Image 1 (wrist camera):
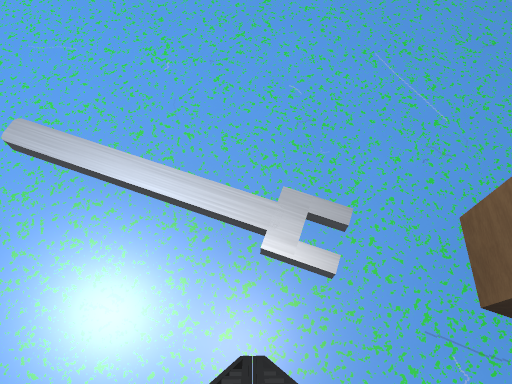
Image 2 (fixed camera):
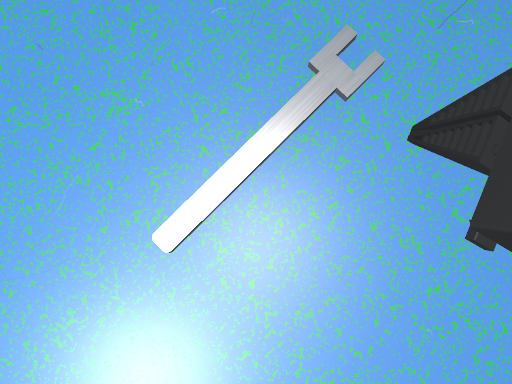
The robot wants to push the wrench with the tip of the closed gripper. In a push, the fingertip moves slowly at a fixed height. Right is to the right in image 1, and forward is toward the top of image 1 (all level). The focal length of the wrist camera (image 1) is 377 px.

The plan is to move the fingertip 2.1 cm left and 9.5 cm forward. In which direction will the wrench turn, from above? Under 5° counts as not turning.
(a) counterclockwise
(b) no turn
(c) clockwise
a
